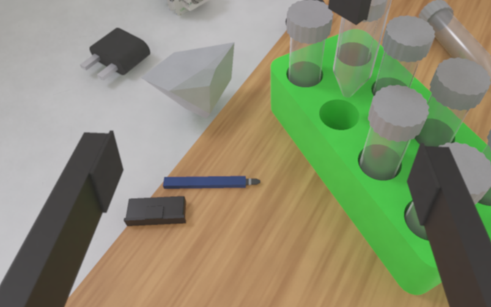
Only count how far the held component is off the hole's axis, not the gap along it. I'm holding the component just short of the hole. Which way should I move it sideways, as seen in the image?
Left.
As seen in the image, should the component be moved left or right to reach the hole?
Left
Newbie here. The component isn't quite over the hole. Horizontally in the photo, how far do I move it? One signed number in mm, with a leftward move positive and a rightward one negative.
+3 mm
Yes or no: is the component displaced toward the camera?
No
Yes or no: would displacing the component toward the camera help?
Yes
